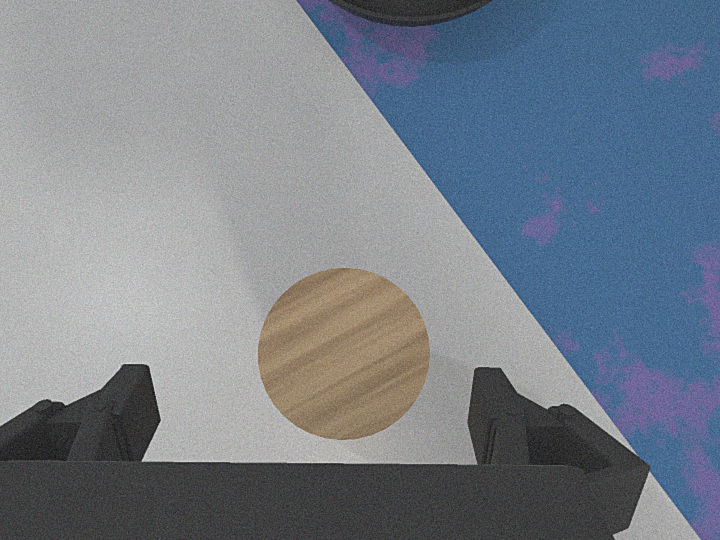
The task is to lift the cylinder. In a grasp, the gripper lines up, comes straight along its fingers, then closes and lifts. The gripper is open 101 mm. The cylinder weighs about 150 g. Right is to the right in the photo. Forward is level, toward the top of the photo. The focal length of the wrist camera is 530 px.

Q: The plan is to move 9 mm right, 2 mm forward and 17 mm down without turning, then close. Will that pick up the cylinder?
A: Yes.

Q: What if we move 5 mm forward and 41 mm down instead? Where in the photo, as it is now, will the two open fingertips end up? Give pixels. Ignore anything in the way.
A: (194, 388) and (448, 390)

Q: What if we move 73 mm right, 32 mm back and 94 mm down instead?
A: (375, 478) and (588, 480)

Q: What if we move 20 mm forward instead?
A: (162, 332) and (466, 335)

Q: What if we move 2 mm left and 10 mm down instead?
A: (159, 396) and (457, 398)

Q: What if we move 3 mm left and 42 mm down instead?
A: (187, 401) and (442, 404)

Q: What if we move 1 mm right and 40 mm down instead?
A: (195, 401) and (451, 403)

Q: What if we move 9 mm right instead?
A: (183, 393) and (497, 396)

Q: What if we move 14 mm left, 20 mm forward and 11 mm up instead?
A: (105, 324) and (428, 326)
